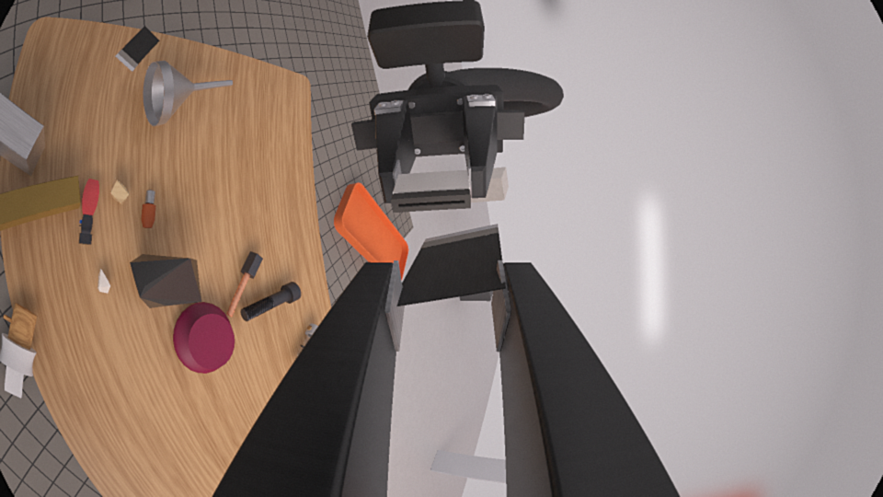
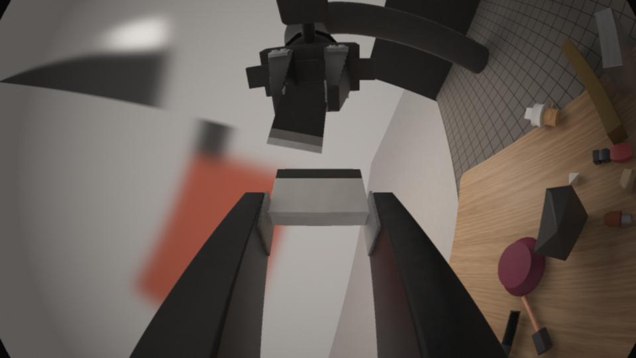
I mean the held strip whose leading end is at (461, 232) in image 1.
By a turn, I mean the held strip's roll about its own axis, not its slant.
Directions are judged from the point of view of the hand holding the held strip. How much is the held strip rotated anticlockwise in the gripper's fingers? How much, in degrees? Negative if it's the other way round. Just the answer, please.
15
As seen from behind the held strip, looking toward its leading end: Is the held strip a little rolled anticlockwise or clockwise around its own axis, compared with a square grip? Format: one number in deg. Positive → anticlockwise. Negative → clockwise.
15
